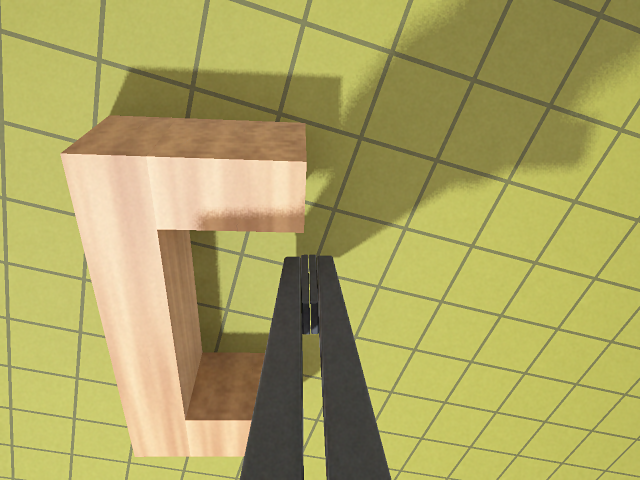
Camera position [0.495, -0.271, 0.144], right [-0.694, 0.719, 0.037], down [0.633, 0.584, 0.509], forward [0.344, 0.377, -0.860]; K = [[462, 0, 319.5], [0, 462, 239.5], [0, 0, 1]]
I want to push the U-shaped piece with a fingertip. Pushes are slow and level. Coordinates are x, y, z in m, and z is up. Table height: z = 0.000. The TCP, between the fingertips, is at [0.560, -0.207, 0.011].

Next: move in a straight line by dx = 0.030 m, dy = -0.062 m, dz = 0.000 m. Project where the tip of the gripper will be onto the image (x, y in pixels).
[104, 217]

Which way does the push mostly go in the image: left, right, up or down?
left

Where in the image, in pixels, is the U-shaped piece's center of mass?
[189, 304]

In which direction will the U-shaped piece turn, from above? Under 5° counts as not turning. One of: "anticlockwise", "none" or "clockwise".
anticlockwise

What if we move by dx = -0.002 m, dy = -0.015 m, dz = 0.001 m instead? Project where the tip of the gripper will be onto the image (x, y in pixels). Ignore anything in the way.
[279, 243]

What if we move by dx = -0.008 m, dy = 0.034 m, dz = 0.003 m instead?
[391, 314]

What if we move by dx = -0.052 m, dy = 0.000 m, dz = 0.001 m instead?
[423, 169]
